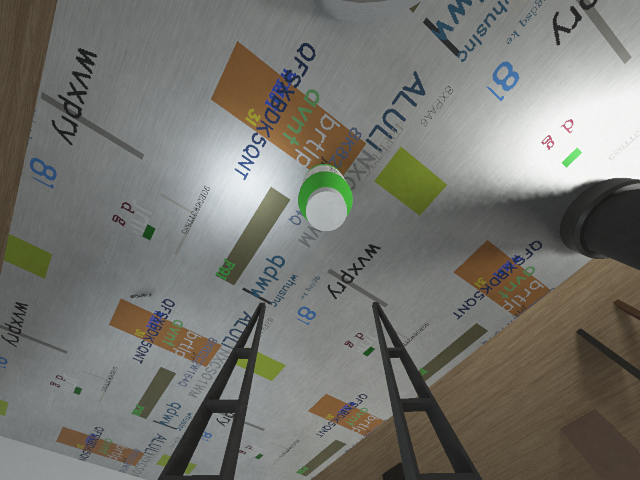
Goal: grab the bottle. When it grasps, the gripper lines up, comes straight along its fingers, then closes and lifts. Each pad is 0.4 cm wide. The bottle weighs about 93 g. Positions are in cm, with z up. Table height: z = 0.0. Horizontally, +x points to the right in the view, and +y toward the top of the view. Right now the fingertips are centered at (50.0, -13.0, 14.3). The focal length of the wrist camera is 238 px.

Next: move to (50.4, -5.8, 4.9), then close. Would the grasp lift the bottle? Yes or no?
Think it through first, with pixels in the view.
Open fingertips: (285, 164) and (360, 163)
Their height above the table: 4.9 cm
Way in: clear.
The fingers overlap it by 5.7 cm from their tips.
They meet a corner or a slope.
That's too steep for friction to hold.
Answer: No
